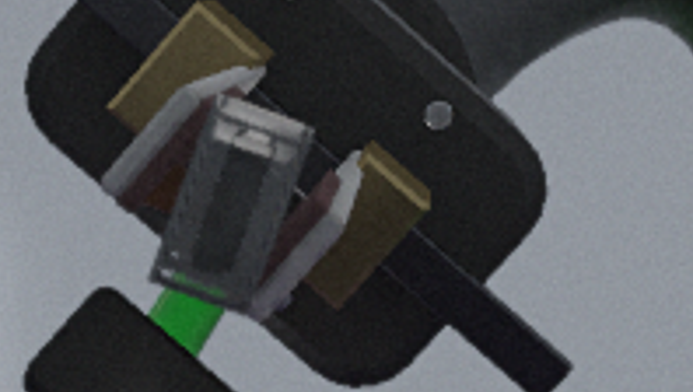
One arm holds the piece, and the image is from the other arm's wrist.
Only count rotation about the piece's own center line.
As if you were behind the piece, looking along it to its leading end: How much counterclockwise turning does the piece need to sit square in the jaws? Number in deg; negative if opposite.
21
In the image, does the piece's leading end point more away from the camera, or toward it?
toward
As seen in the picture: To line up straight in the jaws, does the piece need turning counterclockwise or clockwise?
clockwise
